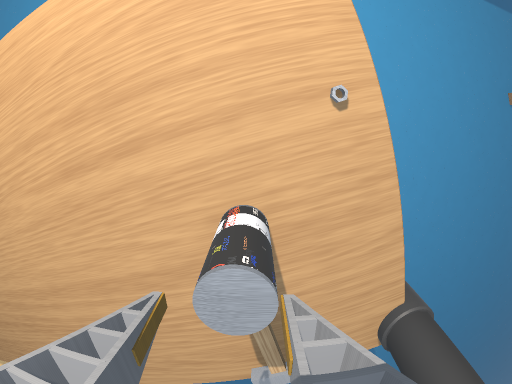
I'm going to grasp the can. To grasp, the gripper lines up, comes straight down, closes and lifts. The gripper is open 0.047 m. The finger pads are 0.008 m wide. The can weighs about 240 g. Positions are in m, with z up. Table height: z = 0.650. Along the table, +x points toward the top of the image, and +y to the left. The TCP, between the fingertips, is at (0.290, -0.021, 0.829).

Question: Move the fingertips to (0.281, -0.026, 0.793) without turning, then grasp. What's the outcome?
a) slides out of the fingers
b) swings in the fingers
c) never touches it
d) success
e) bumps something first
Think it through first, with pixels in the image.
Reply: Open fingertips: (195, 277) and (282, 277)
Their height above the table: 0.143 m
Way in: clear.
Between the pads: nothing. They close 0.009 m short of it.
Answer: c
